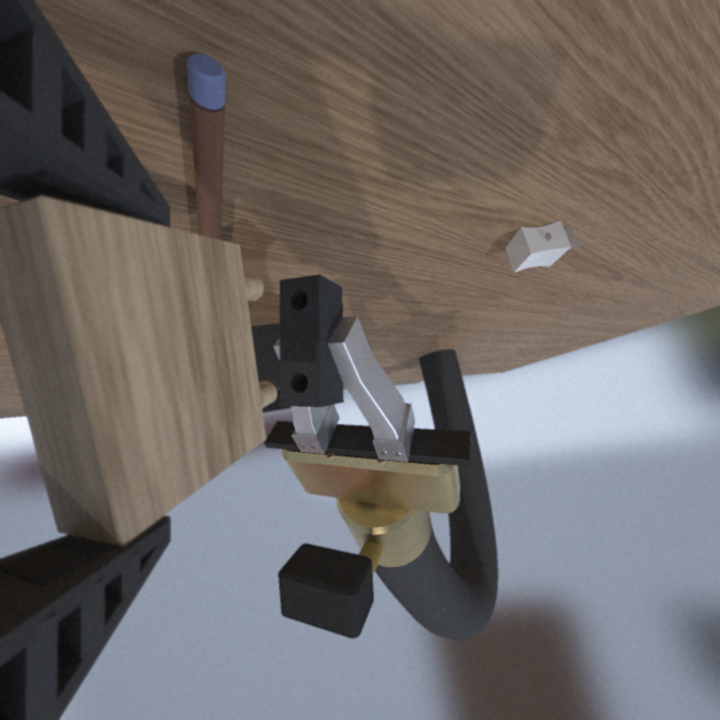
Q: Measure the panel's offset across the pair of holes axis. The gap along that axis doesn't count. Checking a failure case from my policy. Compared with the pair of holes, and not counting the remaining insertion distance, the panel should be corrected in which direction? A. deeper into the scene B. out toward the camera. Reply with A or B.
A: A
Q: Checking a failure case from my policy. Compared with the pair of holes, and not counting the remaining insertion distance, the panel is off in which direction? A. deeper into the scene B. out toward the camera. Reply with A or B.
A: B
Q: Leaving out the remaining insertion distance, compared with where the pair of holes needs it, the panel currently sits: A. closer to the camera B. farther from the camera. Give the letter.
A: A
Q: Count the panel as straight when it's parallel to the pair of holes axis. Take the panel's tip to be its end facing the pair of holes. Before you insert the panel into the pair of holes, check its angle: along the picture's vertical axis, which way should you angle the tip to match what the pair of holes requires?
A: Down
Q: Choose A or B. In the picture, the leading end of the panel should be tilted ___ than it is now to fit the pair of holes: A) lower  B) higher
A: A
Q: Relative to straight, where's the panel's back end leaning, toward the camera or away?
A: It's leaning toward the camera.
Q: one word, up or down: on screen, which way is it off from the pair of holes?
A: down
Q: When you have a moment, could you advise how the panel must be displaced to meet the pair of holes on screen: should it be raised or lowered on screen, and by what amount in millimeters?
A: Raised, 2.2 mm
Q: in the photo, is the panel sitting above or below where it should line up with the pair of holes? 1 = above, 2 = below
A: 2
